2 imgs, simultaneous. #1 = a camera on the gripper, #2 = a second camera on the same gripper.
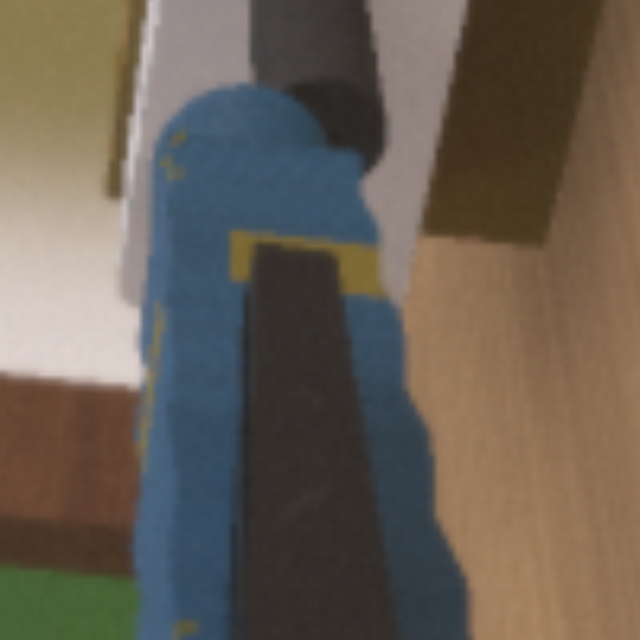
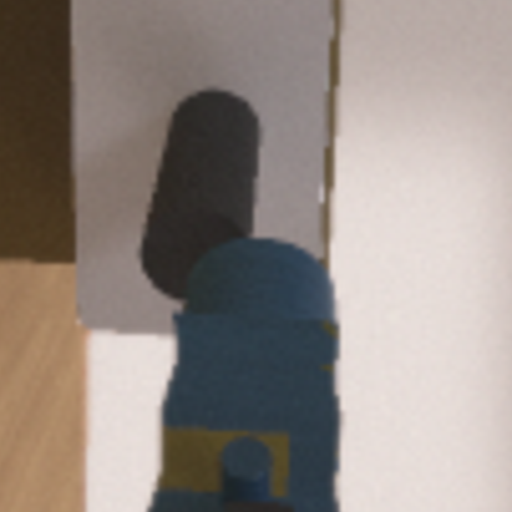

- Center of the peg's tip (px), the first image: (321, 135)
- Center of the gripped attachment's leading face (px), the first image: (241, 169)
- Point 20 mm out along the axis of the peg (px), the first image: (335, 269)
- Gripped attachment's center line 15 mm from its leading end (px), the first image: (249, 248)
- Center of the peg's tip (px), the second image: (194, 256)
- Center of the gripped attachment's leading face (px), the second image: (260, 293)
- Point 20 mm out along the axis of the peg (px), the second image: (180, 346)
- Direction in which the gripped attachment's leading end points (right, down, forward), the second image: [0.08, -0.48, 0.87]
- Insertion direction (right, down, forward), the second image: [0.08, -0.31, 0.95]
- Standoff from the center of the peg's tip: 7 mm
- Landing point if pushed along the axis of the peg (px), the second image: (262, 262)
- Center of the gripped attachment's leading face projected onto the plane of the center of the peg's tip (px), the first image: (240, 123)
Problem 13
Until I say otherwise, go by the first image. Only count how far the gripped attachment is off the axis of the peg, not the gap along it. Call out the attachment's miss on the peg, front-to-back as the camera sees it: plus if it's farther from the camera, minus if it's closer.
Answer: -2 mm
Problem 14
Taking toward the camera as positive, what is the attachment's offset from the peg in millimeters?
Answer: 2 mm
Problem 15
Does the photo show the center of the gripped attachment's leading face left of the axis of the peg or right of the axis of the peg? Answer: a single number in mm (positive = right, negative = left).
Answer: -9
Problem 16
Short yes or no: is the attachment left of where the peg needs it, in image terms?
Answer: Yes
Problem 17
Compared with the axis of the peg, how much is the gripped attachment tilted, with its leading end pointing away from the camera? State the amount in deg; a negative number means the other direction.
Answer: 11
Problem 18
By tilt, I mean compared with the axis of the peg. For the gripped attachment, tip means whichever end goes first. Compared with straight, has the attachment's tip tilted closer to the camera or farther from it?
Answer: Farther from the camera.
